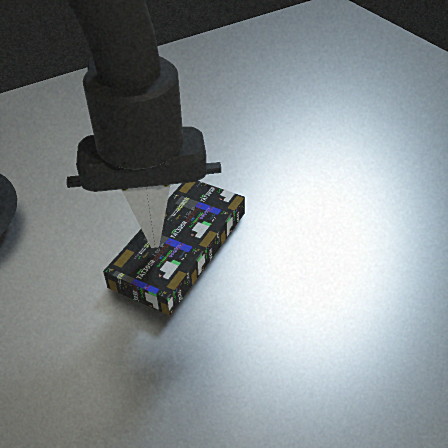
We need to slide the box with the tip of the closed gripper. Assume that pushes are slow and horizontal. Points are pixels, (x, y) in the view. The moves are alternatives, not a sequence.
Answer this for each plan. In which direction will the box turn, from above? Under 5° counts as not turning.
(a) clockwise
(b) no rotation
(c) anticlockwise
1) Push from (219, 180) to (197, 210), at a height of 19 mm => b
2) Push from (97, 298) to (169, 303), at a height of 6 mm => c
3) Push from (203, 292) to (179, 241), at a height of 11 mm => a
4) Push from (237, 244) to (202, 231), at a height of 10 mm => c
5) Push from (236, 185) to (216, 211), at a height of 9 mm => b
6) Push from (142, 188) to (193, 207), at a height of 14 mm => a
